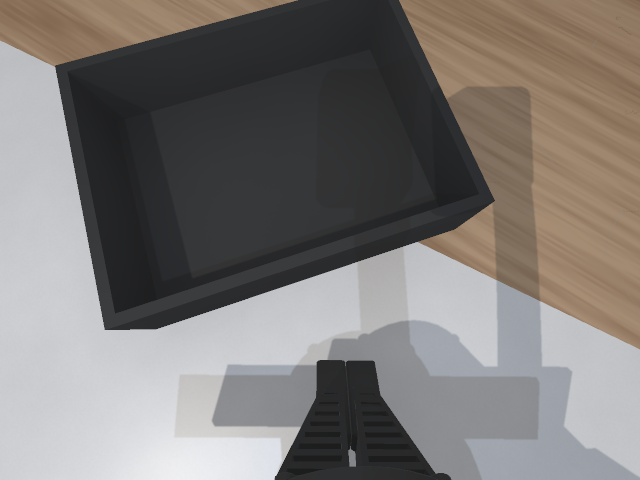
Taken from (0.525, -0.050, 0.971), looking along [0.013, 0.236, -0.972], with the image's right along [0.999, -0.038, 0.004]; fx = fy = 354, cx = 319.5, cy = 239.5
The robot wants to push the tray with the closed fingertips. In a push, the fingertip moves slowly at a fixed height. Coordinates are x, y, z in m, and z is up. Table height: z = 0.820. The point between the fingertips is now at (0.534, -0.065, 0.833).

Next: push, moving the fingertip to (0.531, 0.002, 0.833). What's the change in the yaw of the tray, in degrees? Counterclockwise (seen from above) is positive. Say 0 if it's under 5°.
9

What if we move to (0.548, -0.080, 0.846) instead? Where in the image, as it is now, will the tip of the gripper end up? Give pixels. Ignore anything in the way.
(393, 416)

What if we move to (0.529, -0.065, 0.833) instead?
(331, 368)
